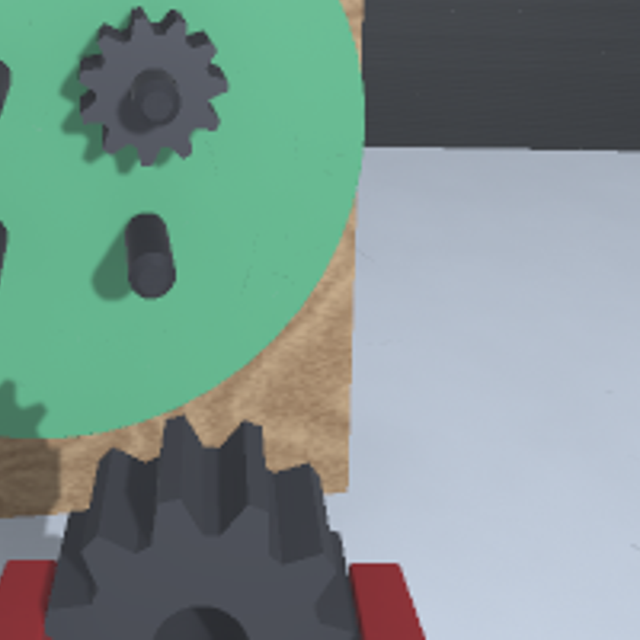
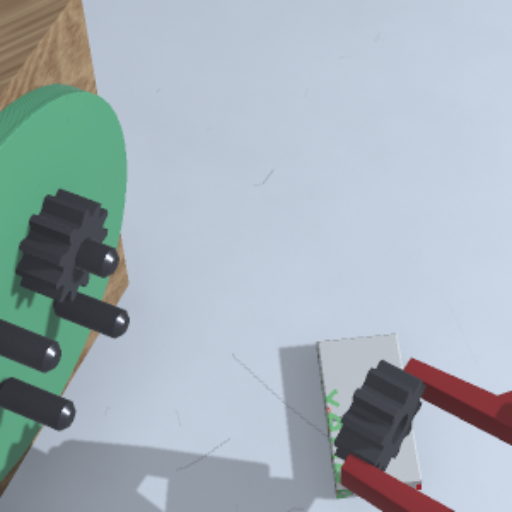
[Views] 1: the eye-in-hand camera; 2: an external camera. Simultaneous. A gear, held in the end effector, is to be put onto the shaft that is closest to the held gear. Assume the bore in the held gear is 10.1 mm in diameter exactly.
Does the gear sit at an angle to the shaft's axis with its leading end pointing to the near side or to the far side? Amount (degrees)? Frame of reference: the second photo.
4 degrees to the far side
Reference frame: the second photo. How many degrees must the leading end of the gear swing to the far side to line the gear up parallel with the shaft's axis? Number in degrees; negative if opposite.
-4
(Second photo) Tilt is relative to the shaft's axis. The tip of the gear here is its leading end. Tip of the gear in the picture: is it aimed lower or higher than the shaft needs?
higher
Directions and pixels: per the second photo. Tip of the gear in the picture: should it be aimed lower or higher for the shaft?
lower
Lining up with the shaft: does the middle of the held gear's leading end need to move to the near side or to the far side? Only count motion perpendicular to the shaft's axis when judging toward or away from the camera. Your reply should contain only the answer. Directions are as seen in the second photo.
Far side
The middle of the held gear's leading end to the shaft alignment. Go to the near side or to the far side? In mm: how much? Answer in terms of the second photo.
5.6 mm to the far side
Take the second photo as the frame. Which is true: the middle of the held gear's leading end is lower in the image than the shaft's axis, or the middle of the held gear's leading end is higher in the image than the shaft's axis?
Higher
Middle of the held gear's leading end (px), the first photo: (202, 551)
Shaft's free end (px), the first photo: (153, 280)
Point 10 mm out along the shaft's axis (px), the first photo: (156, 304)
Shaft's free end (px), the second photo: (125, 326)
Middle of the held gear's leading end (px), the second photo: (360, 407)
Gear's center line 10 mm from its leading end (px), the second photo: (389, 423)
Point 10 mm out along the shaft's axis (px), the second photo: (153, 337)
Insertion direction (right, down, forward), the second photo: [-0.92, -0.30, 0.26]
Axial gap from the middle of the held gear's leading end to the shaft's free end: 80.1 mm
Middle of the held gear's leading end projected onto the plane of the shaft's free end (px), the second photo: (123, 316)
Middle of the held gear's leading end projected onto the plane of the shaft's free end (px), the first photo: (153, 249)
